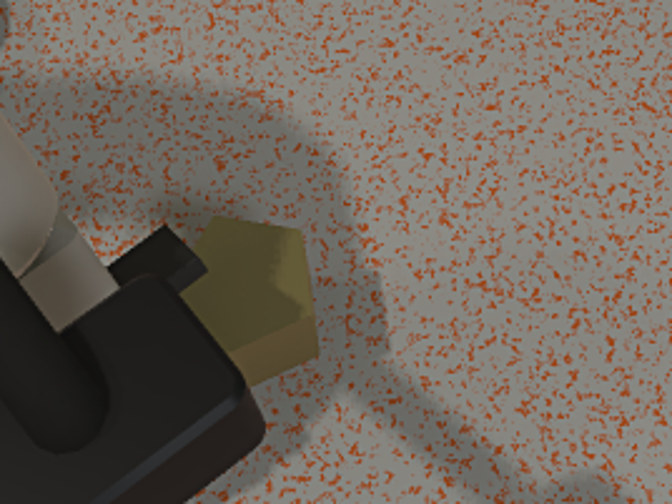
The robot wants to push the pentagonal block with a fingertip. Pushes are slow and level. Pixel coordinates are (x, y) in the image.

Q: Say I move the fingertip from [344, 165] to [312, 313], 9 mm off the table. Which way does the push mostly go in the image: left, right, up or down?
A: down

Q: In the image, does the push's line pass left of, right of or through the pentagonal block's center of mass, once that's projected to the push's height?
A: Right of it

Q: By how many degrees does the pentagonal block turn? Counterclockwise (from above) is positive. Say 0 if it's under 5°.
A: -31
